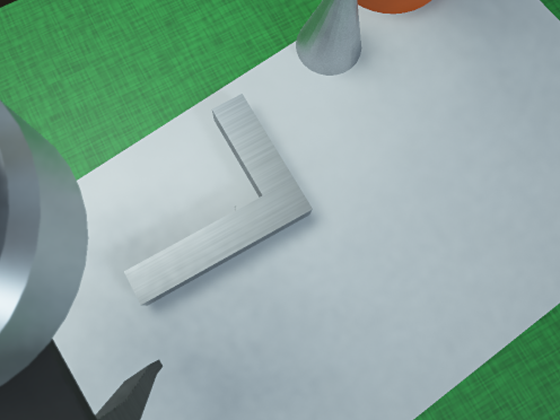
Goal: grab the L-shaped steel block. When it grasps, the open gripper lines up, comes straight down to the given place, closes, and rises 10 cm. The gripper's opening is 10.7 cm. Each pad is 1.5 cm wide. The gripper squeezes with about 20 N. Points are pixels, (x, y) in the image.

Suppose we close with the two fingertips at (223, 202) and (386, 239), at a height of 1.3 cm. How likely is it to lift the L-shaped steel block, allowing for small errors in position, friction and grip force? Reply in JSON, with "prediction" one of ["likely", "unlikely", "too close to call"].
{"prediction": "too close to call"}
